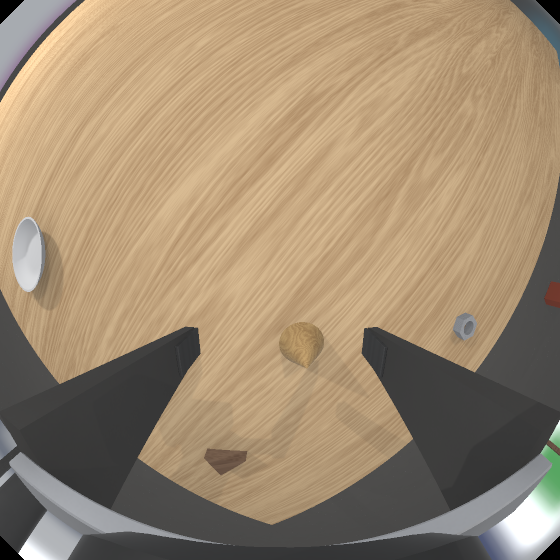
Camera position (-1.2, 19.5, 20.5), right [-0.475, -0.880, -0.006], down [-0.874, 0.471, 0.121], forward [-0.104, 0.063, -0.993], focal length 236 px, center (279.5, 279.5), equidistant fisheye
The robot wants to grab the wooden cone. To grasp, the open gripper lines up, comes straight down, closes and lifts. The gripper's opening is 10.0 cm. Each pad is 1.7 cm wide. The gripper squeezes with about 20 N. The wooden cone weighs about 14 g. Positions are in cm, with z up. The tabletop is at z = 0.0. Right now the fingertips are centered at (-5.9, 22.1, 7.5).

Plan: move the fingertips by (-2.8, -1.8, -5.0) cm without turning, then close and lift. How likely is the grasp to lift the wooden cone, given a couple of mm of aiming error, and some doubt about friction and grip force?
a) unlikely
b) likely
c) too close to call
a

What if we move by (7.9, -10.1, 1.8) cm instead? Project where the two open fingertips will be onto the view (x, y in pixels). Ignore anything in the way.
(283, 128) and (447, 152)

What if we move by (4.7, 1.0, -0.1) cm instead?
(150, 280) and (314, 281)
